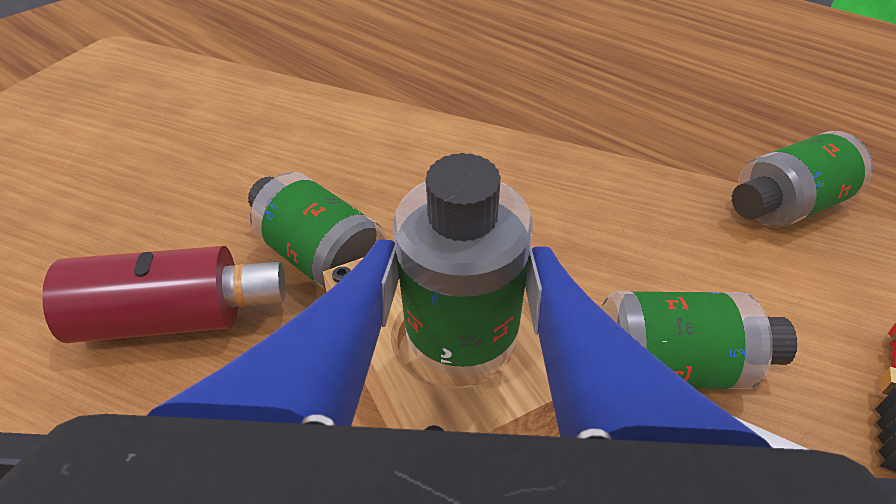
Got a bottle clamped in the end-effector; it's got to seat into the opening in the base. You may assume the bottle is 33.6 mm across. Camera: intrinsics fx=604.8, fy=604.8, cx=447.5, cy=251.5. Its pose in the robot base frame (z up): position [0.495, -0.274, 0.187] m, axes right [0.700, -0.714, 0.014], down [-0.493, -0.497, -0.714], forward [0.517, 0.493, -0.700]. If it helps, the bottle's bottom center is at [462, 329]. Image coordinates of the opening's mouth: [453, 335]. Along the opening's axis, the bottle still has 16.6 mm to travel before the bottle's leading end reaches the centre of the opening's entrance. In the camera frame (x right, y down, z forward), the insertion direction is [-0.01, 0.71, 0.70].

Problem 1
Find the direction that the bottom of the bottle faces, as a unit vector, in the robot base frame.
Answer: [0.08, 0.04, -1.00]
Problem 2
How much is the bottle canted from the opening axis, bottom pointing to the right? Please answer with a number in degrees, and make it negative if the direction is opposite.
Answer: 1
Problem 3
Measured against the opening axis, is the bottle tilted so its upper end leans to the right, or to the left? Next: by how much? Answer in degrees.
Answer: Left, 1°
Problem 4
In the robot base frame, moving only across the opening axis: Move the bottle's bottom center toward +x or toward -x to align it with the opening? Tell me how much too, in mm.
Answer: +x, 6.2 mm
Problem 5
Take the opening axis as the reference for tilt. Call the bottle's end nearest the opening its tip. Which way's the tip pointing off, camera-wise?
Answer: Away from the camera.
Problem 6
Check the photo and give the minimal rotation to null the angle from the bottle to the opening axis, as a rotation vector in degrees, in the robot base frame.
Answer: [-3, 5, 0]
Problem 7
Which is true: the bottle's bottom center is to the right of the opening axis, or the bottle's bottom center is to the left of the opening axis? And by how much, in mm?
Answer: Right, 2.7 mm
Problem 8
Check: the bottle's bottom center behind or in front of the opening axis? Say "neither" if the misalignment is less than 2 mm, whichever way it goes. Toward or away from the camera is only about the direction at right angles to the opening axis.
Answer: In front
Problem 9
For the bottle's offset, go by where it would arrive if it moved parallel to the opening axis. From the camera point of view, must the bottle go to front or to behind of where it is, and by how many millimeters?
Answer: To behind, 10.8 mm
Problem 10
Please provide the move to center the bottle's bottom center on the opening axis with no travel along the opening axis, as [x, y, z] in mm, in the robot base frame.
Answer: [6.2, 9.2, 0.0]
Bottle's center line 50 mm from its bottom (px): [462, 214]
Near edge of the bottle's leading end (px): [460, 373]
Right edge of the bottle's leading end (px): [511, 331]
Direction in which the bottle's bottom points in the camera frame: [0.01, 0.65, 0.76]
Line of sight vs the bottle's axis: 33°
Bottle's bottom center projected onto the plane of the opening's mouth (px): [460, 362]
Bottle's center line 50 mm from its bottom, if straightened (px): [468, 201]
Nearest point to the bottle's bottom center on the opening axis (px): [454, 302]
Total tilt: 5°
